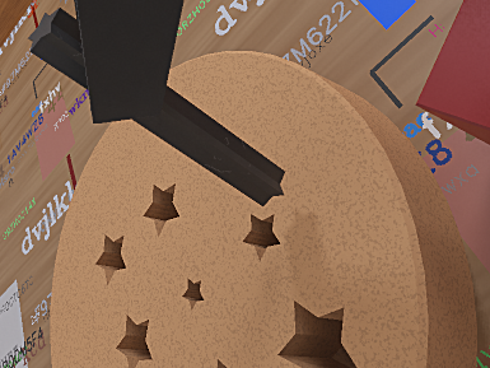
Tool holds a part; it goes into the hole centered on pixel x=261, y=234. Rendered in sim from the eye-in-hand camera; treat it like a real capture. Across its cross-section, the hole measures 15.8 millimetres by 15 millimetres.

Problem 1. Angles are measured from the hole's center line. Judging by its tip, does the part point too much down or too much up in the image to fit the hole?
down
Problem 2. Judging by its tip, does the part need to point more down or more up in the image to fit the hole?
up
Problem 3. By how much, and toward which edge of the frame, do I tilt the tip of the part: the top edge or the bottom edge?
13° toward the top edge
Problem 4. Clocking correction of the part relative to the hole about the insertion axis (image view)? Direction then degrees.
CCW 8 deg
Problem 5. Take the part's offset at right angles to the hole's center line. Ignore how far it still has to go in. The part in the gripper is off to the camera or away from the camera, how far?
To the camera, 11 mm.
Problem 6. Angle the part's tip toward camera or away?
away
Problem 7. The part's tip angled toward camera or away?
toward
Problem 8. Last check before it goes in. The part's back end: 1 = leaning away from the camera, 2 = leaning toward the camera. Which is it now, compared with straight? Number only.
1
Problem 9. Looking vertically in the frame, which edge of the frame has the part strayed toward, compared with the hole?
The top edge
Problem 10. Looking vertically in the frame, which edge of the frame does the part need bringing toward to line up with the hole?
The bottom edge
